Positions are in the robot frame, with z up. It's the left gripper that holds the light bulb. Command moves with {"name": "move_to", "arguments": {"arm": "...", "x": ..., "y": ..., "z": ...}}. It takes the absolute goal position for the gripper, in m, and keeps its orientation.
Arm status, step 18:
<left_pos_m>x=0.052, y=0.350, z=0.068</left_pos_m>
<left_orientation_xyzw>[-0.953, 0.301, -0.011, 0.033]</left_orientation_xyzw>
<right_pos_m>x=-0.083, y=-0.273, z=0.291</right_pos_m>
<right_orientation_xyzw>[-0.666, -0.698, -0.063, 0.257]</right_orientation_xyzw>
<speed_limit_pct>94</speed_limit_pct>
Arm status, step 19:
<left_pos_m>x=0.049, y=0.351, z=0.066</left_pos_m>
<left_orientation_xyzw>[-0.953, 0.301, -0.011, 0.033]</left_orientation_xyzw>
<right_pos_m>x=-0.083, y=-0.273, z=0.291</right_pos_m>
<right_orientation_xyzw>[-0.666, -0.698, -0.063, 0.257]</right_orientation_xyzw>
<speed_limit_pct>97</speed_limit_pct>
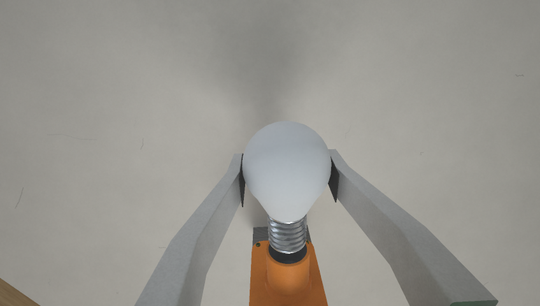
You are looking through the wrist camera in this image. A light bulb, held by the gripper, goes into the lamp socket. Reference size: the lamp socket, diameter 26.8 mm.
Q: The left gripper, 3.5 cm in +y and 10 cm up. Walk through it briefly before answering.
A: Now at x=0.049, y=0.351, z=0.066
Move by x=0.000, y=0.035, z=0.100
x: 0.049 + 0.000 = 0.049
y: 0.351 + 0.035 = 0.386
z: 0.066 + 0.100 = 0.166
Answer: {"name": "move_to", "arguments": {"arm": "left", "x": 0.049, "y": 0.386, "z": 0.166}}
